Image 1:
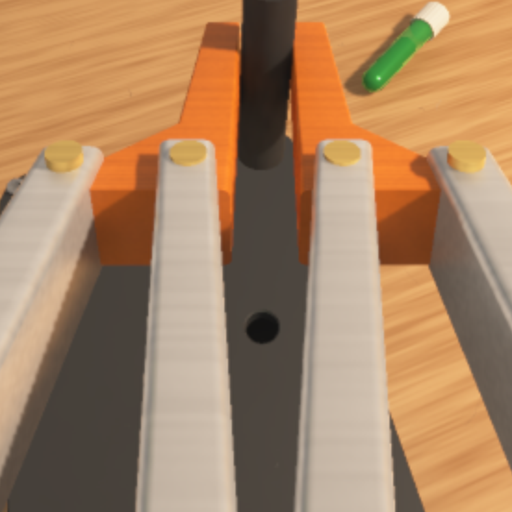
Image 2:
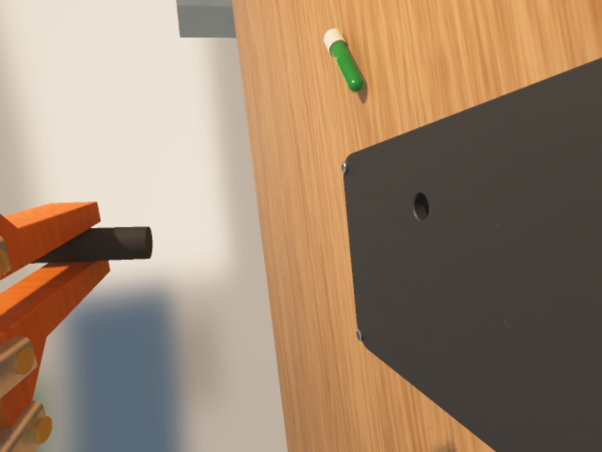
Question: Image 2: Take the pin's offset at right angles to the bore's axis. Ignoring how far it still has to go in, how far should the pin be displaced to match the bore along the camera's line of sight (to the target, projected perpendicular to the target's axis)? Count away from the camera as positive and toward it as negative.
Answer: +4.7 mm

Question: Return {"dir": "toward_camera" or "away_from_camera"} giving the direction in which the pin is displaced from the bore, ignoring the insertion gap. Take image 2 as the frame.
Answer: {"dir": "toward_camera"}

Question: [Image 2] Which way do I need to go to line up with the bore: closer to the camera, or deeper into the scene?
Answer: Deeper into the scene.

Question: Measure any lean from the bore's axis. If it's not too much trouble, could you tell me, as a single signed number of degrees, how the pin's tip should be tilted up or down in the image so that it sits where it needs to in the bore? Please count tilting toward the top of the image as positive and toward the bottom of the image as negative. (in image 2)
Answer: +5°

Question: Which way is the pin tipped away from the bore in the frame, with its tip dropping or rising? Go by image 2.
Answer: dropping

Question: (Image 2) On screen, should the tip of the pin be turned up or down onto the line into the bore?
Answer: up

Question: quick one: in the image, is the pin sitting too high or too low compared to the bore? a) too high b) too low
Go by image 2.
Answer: b

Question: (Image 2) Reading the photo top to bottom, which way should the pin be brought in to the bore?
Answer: Toward the top

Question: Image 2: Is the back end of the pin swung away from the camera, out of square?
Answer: Yes
